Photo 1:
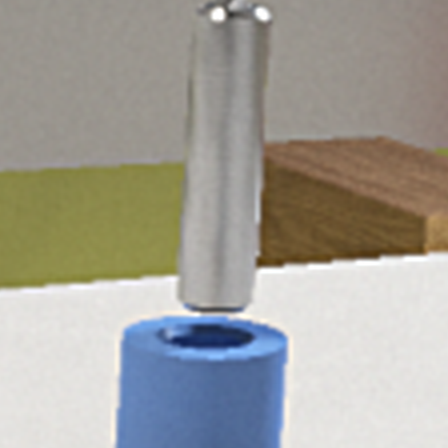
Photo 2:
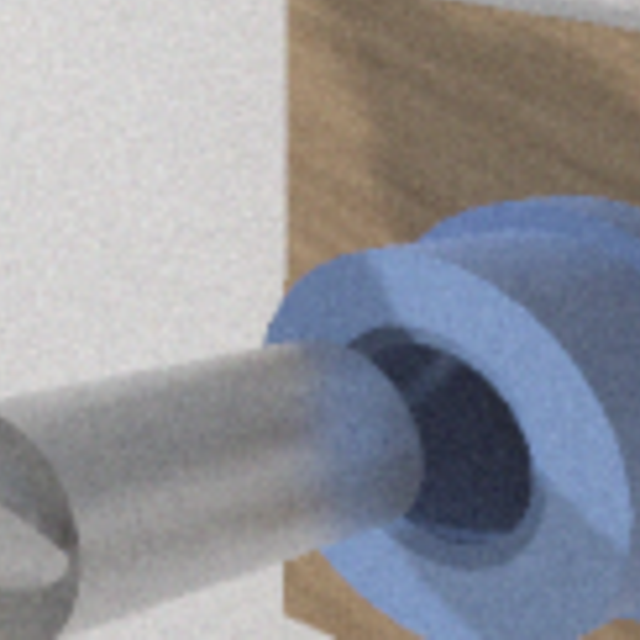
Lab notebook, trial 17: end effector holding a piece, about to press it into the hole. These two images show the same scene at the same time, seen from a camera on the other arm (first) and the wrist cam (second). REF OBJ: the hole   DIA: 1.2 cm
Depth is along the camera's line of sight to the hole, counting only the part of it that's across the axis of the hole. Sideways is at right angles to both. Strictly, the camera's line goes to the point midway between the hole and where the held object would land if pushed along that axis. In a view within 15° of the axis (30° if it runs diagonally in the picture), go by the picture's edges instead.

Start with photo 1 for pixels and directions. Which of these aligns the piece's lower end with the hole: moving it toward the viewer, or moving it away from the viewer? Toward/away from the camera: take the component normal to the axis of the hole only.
toward
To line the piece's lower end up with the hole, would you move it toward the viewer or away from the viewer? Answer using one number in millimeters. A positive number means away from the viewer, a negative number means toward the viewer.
-4
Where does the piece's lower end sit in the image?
(214, 306)
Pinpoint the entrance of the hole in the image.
(205, 336)
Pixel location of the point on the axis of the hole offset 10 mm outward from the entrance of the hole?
(209, 267)
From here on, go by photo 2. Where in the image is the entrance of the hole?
(430, 444)
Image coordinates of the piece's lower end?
(342, 429)
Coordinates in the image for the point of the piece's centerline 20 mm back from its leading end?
(197, 468)
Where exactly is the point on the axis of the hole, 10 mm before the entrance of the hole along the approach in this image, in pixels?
(364, 463)
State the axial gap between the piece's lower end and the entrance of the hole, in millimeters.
3 mm
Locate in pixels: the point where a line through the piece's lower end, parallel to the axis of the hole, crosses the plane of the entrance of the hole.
(363, 423)
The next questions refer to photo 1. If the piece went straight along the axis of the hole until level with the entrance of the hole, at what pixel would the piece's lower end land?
(213, 329)
